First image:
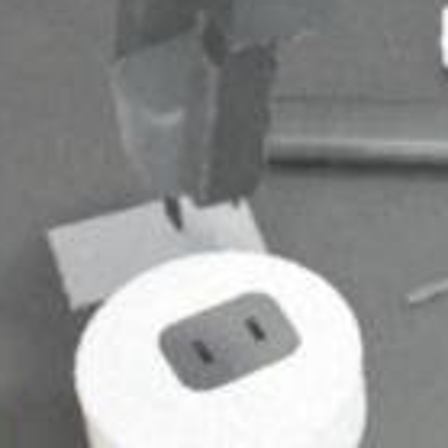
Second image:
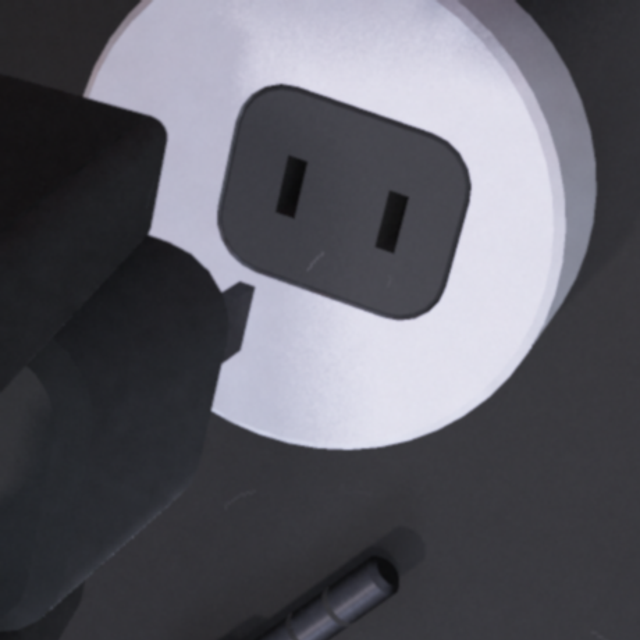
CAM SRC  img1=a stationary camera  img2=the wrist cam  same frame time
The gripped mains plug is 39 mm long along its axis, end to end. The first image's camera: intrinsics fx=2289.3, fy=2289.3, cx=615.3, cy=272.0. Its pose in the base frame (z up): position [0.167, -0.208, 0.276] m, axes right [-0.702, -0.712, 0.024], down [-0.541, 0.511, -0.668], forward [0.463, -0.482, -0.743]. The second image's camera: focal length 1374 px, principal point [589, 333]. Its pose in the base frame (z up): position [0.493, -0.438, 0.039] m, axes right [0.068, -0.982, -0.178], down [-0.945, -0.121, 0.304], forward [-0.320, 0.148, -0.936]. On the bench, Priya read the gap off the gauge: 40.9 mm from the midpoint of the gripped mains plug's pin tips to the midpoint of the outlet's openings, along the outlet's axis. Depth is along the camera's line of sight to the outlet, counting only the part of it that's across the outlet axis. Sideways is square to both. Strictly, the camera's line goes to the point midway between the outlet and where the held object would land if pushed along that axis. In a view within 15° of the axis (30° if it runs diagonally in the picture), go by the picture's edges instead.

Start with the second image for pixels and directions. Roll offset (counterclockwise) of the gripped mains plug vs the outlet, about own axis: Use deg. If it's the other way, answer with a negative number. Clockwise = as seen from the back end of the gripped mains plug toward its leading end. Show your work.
Across its leading end, its midline runs from [103, 265] to [249, 317]
Matched to the outlet, that would run from [103, 265] to [249, 317]
So it's rolled about 0°
So: 0
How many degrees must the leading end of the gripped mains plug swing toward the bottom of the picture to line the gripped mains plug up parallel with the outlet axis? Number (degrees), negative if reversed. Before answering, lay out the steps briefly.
Leading end at [176, 291]
20 mm back along its center line: [55, 360]
If it were straight, that would be at [55, 363]
The difference has a component of 2.5 px toward the top of the picture
At about 13.44 px/mm, that's 2.5 / 13.44 = 0.2 mm
Its back end leans asin(0.2 / 20) = 1° that way, so its leading end points toward the bottom of the picture
So: -1
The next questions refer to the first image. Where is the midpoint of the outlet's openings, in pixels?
[228, 340]
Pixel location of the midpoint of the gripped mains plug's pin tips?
[203, 211]
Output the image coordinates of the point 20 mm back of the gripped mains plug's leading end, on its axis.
[191, 142]
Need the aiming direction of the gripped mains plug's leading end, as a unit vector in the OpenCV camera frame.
[-0.02, 0.68, 0.74]
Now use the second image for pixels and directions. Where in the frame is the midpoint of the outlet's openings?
[341, 204]
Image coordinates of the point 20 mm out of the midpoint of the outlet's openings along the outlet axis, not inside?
[274, 246]
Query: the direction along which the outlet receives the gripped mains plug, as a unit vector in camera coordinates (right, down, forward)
[0.18, -0.30, 0.94]
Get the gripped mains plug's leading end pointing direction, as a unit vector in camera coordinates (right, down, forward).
[0.18, -0.29, 0.94]
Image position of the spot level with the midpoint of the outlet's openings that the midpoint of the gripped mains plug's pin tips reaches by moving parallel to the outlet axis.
[336, 195]
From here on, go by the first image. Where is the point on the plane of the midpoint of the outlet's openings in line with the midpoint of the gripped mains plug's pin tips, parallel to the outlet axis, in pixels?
[223, 339]
